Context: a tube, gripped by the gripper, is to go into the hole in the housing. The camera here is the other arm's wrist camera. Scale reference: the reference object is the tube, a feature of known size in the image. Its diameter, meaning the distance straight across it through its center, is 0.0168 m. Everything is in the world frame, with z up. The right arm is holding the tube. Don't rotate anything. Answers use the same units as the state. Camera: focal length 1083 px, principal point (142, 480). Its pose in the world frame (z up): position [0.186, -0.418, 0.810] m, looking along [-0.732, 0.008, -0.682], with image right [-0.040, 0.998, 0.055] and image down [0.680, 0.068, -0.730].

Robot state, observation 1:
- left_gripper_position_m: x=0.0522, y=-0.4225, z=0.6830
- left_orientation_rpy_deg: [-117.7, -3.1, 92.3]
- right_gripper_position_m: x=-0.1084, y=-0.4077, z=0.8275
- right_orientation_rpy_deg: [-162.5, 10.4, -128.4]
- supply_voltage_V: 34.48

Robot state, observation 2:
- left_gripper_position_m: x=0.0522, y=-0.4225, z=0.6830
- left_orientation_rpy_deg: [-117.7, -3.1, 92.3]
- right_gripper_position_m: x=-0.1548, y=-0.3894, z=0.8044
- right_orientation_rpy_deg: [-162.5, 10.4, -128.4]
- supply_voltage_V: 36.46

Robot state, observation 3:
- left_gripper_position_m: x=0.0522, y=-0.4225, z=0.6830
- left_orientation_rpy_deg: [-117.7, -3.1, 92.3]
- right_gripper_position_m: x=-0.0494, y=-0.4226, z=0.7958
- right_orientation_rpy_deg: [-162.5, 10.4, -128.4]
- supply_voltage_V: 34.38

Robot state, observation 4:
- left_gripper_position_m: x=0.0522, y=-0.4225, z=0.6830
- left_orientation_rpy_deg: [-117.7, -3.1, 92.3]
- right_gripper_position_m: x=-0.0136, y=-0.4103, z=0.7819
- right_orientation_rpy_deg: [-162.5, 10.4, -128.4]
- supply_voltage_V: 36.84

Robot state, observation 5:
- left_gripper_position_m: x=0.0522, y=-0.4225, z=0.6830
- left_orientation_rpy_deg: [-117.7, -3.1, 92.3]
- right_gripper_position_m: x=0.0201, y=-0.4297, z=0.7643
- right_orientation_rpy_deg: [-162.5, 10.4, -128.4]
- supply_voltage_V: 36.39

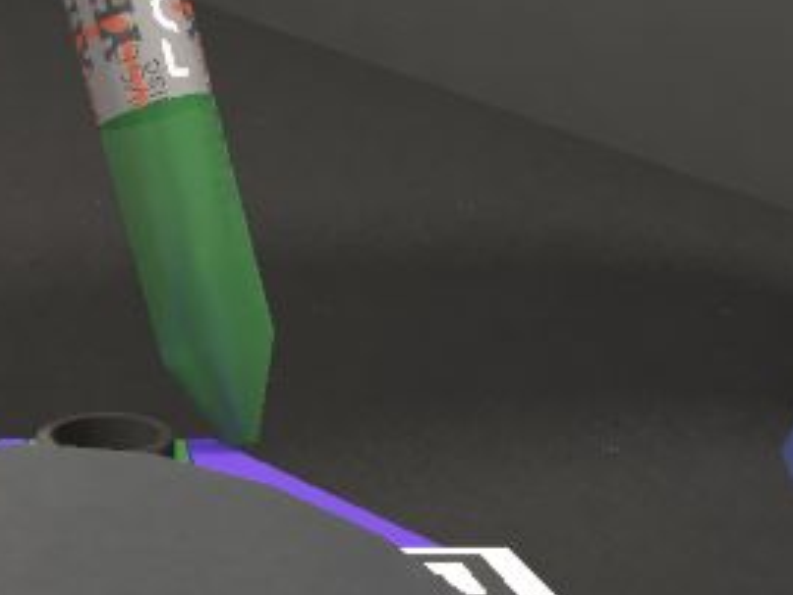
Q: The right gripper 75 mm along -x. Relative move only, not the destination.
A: x=-0.0750, y=0.0000, z=0.0000
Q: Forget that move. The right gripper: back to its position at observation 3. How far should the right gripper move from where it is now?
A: x=-0.0695, y=0.0071, z=0.0315
